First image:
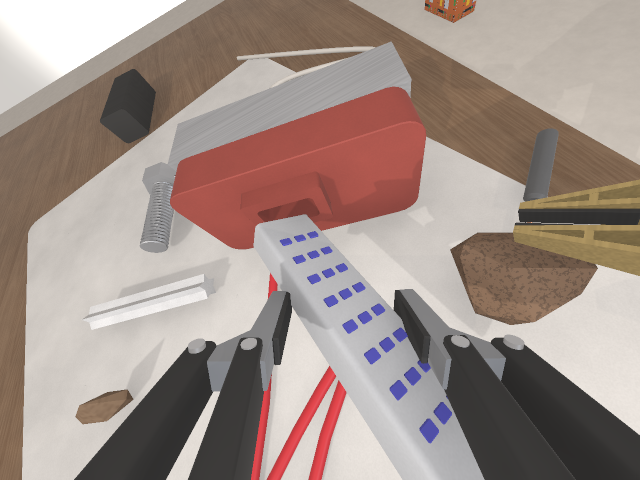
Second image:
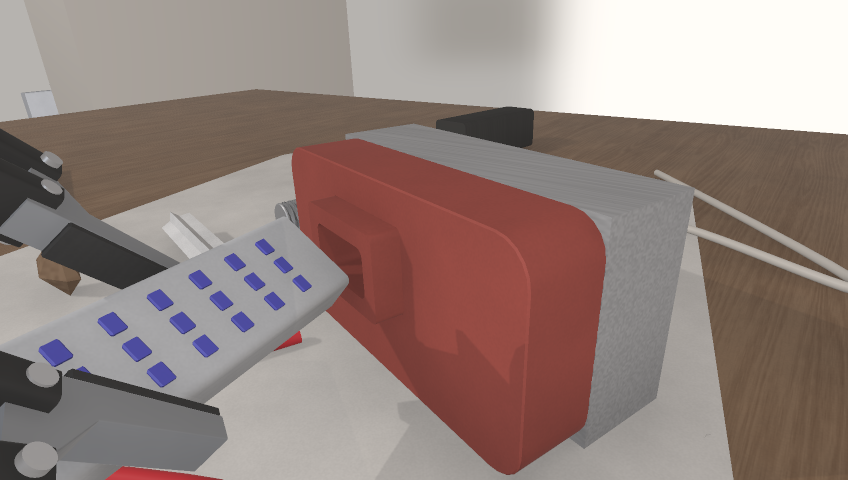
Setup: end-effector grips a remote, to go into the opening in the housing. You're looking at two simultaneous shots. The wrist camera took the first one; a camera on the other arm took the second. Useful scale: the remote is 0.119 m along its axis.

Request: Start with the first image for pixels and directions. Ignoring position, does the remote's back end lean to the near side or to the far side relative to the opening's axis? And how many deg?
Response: Near side, 13°
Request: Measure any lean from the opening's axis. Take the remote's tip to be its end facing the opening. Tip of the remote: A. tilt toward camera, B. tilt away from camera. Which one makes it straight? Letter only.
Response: A
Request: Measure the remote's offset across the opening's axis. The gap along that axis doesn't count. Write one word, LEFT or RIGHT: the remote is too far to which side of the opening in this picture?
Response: LEFT
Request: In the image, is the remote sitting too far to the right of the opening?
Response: No
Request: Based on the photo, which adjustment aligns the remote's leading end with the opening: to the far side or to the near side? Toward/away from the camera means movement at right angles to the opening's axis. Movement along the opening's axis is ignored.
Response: Near side
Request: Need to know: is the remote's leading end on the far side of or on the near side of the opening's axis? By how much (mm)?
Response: Far side, 2.3 mm
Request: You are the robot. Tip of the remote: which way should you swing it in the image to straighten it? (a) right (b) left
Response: a
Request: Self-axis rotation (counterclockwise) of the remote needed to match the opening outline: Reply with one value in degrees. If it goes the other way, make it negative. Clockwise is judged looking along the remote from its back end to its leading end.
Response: 37
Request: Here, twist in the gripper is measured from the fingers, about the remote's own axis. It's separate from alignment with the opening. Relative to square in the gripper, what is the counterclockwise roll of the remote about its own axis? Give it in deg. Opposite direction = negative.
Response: -19
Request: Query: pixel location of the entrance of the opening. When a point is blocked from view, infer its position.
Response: [289, 213]
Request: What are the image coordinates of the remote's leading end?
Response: [280, 230]
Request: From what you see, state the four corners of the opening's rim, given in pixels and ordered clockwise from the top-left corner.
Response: [255, 212], [311, 196], [320, 214], [270, 227]
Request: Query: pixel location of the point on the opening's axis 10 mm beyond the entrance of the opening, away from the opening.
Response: [290, 228]
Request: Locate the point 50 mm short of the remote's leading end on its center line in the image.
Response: [335, 300]
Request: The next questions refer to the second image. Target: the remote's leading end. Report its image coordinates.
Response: [307, 262]
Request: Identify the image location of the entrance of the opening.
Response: [339, 259]
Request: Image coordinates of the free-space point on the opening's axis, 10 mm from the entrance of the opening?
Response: [311, 267]
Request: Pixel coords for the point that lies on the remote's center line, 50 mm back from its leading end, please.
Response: [183, 336]
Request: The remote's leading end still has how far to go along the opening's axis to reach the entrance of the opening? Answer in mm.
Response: 9.2 mm
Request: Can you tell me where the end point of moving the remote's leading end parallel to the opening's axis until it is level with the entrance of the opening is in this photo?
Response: [332, 254]
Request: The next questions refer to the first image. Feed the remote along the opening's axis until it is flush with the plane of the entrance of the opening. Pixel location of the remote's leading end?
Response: [280, 216]
